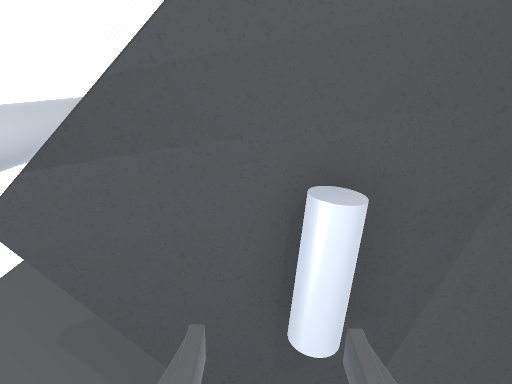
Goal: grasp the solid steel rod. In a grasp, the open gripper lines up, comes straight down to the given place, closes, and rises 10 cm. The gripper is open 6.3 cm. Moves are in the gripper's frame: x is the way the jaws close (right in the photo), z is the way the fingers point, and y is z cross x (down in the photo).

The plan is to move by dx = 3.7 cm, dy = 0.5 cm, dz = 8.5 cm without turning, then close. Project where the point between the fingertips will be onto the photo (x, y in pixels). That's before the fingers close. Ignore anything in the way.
[322, 261]

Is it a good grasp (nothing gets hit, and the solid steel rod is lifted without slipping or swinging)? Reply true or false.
true

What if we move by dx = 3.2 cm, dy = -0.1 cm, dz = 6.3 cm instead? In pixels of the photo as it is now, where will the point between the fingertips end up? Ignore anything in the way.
[321, 270]

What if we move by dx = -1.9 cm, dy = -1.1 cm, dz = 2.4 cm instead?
[236, 290]

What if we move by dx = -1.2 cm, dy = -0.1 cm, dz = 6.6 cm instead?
[251, 265]

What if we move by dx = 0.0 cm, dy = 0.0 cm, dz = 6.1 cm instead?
[270, 271]

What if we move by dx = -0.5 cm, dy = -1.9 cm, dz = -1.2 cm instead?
[265, 327]

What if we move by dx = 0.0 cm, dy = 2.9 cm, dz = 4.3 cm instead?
[269, 329]

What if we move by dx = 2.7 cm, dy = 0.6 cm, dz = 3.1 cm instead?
[322, 312]
